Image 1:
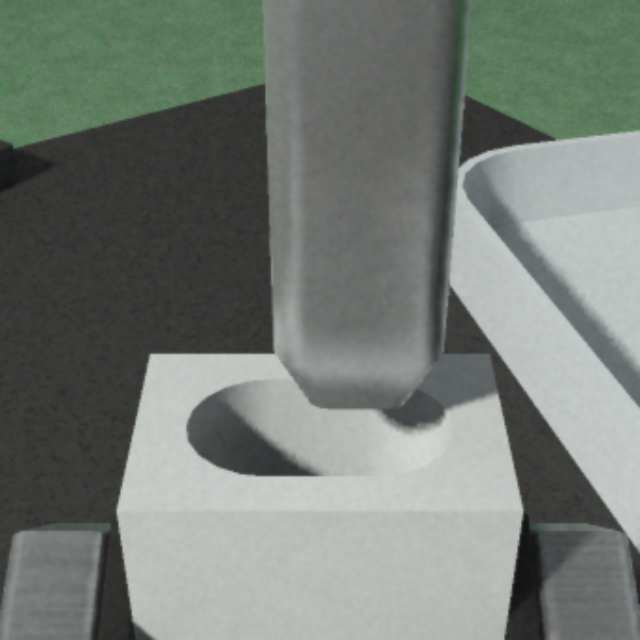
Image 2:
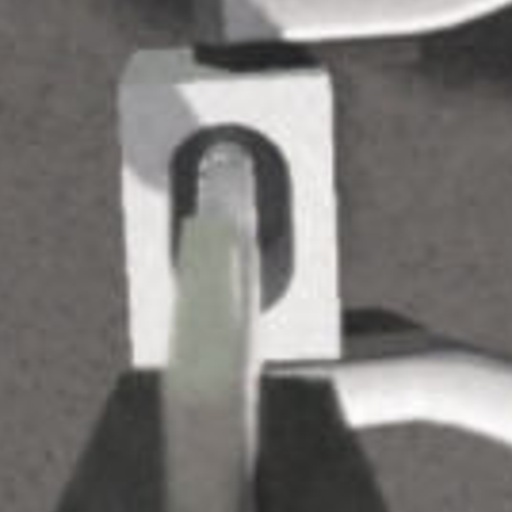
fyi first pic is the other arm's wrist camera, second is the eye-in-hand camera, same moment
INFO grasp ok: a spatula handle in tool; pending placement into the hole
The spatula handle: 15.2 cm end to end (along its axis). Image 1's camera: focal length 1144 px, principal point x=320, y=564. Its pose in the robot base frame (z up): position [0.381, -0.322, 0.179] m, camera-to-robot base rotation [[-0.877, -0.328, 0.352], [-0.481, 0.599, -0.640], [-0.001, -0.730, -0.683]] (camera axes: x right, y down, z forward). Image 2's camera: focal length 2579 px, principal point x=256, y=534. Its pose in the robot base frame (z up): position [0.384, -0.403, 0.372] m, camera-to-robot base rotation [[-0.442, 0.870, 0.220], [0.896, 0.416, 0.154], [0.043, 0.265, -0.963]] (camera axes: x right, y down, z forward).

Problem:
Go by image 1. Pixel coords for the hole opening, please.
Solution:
x=320, y=425

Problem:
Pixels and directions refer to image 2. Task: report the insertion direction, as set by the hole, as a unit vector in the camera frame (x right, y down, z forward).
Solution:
[-0.01, -0.27, 0.96]

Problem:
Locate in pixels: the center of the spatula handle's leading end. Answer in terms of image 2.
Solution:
x=228, y=198

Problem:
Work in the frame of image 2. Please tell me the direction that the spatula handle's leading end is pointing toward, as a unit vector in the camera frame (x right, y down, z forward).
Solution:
[-0.01, -0.27, 0.96]

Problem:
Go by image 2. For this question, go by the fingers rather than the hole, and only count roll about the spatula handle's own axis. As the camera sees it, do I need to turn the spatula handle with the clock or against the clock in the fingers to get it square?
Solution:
with

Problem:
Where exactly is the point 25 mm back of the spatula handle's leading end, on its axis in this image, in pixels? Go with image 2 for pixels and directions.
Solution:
x=227, y=240

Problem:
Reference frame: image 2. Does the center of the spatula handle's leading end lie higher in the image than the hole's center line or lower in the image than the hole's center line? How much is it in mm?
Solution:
2.6 mm higher

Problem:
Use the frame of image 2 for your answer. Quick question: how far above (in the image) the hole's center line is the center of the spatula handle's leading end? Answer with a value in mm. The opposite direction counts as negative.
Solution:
2.6

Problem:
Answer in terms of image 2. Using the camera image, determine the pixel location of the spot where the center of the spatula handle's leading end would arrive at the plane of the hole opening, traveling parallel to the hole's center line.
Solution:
x=228, y=195

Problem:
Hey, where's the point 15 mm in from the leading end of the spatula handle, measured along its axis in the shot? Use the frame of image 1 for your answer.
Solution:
x=362, y=189

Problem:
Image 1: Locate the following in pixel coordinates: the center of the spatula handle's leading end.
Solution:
x=357, y=397

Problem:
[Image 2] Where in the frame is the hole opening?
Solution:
x=230, y=223

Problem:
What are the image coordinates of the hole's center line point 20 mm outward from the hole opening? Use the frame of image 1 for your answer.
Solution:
x=320, y=145

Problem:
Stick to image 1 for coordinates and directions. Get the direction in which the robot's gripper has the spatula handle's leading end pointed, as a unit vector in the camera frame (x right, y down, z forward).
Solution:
[0.00, 0.75, 0.66]

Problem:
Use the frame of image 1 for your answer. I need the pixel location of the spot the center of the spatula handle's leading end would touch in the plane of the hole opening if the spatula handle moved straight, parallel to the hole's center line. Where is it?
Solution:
x=356, y=424

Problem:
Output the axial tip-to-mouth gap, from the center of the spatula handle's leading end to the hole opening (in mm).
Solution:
2.3
